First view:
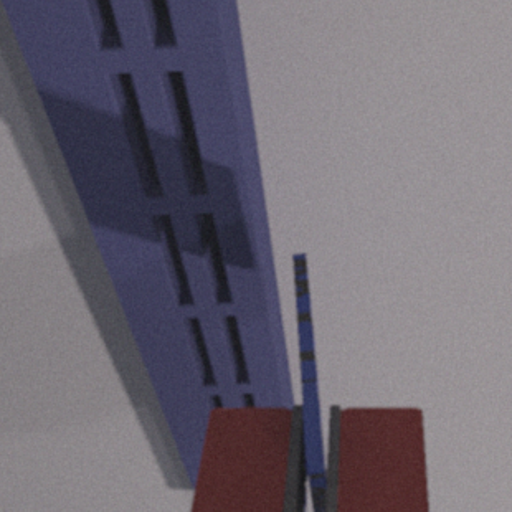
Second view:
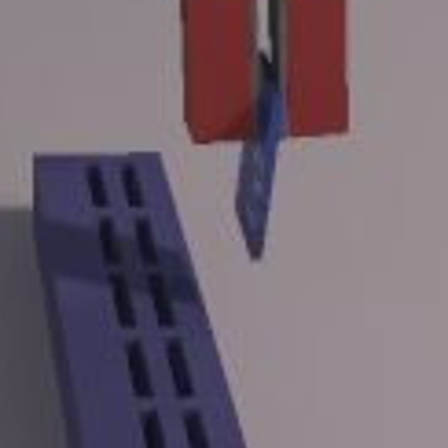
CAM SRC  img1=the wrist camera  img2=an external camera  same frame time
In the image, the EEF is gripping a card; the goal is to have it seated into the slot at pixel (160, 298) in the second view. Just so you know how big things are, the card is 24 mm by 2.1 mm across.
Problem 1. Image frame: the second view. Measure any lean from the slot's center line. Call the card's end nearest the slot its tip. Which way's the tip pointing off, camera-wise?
Away from the camera.

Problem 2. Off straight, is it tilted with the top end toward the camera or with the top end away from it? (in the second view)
Top toward

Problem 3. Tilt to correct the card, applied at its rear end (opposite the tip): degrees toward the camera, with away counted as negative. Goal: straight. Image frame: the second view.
-2°

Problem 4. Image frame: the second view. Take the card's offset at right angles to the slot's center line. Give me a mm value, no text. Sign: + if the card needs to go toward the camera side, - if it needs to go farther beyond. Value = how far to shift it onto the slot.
6

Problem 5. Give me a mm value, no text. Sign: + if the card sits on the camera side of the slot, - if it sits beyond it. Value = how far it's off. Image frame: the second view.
-6

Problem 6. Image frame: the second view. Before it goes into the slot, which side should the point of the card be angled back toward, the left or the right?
It should be angled back toward the right.

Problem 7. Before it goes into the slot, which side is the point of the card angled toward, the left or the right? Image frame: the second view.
It's angled toward the left.

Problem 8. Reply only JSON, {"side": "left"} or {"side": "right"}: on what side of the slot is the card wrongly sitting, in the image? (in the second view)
{"side": "right"}
